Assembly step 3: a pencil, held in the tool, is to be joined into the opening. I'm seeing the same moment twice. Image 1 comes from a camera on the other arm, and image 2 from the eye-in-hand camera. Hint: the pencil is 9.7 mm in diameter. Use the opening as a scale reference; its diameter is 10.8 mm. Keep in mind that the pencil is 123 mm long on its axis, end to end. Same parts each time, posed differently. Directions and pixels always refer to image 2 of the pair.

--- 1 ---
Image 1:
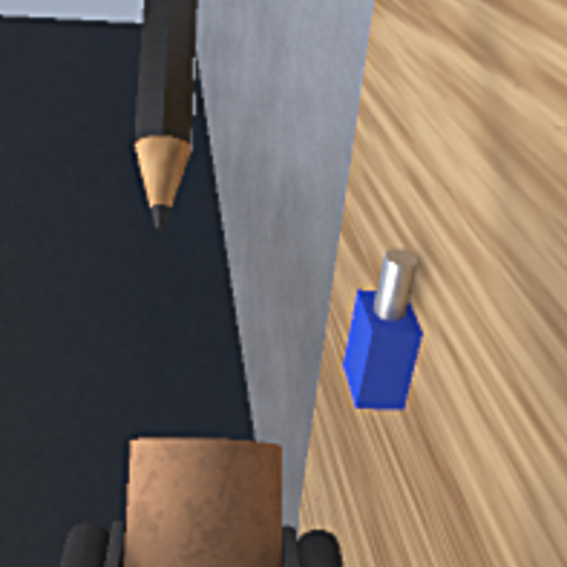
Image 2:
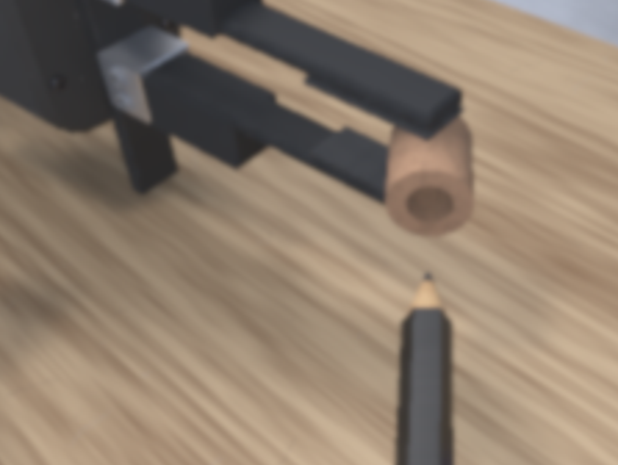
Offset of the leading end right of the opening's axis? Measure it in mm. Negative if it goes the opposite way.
-0.1

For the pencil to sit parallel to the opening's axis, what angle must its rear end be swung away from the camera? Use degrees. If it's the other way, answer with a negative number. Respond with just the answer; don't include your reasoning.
0

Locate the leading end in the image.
[428, 273]

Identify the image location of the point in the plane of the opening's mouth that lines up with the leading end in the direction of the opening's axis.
[429, 177]

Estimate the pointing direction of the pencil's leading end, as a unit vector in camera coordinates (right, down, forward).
[0.00, -0.74, 0.67]

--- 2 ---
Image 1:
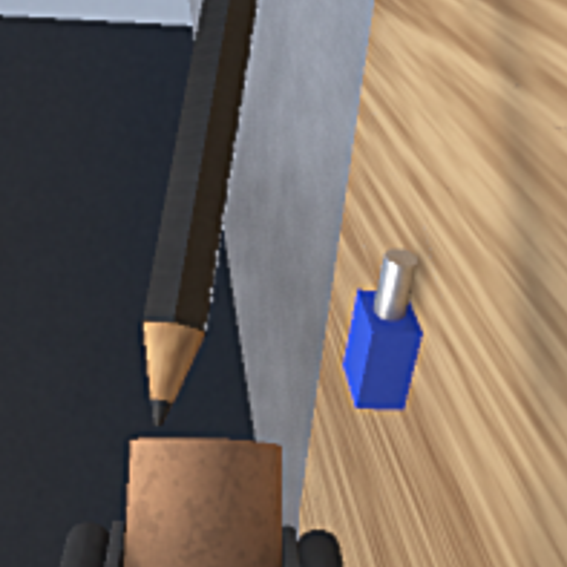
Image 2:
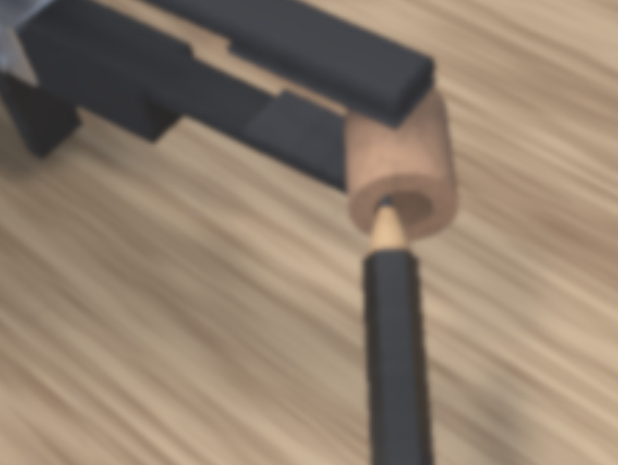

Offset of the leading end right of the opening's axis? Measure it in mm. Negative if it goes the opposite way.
-3.0

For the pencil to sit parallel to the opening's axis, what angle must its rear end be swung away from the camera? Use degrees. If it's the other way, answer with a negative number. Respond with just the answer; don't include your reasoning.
-7

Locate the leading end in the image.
[386, 195]

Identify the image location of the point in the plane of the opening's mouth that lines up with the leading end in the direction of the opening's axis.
[385, 187]

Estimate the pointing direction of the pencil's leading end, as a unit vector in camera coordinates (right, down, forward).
[-0.08, -0.90, 0.42]

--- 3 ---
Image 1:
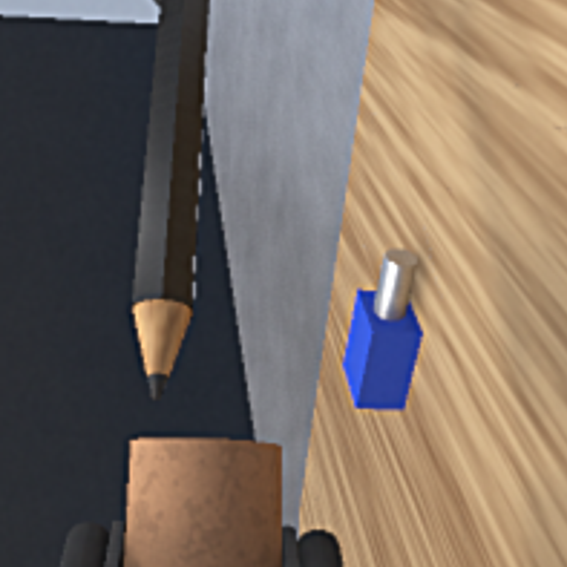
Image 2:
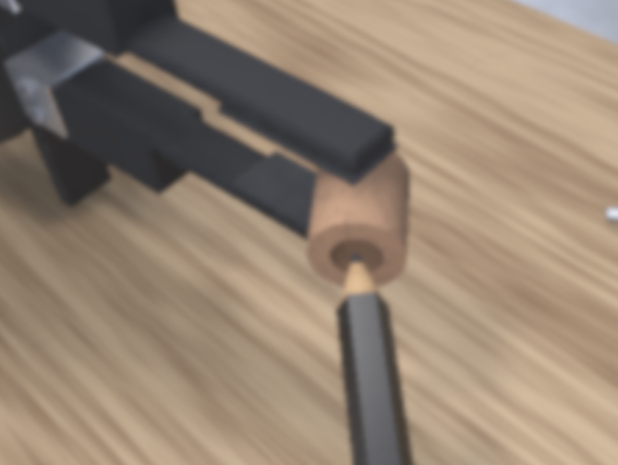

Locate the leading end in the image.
[355, 254]

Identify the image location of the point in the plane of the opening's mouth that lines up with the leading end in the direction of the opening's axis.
[357, 233]

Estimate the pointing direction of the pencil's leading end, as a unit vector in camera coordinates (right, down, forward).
[-0.16, -0.78, 0.60]

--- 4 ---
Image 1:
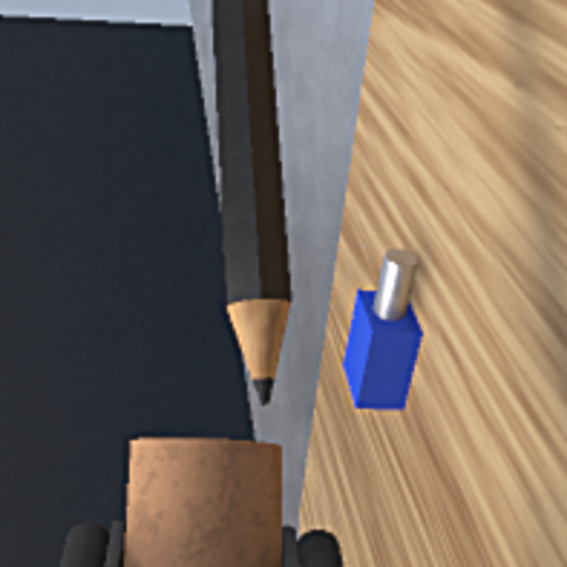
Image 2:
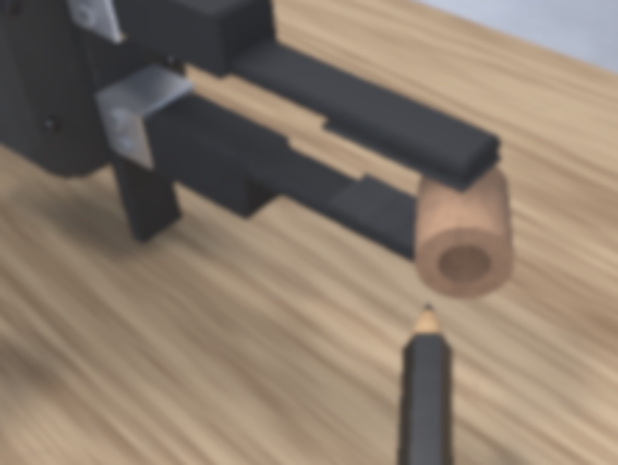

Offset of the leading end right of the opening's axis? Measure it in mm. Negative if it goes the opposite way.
-7.3

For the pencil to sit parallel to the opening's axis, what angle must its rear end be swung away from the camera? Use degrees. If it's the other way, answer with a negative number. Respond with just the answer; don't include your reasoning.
+4

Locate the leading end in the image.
[428, 305]

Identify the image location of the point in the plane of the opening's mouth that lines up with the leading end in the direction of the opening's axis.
[429, 289]

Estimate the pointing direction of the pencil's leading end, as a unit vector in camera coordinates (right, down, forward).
[0.00, -0.66, 0.75]

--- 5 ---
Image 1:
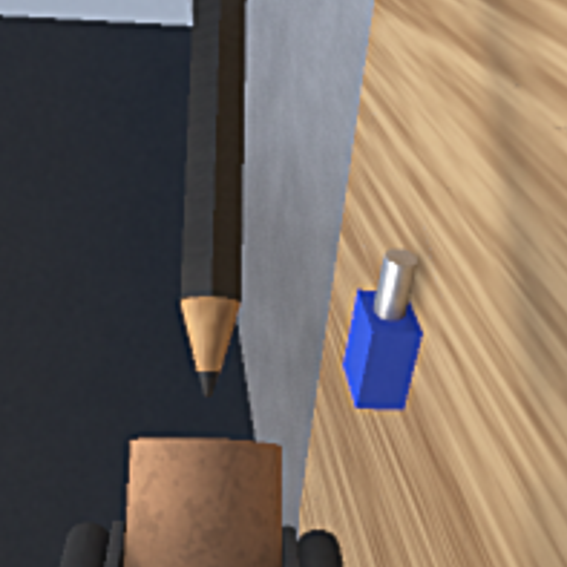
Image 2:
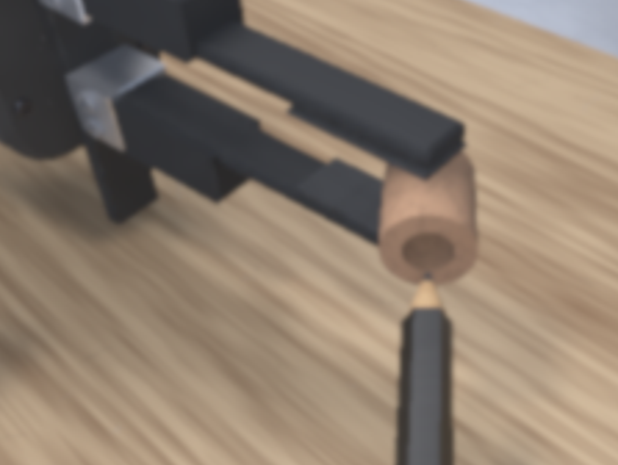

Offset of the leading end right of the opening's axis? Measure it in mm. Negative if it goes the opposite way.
0.0

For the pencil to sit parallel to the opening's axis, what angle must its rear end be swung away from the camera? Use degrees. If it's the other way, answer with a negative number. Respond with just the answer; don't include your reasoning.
0

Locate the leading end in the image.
[428, 273]

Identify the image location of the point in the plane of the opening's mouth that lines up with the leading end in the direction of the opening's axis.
[428, 252]

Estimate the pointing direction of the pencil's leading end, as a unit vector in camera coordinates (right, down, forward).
[0.00, -0.74, 0.67]
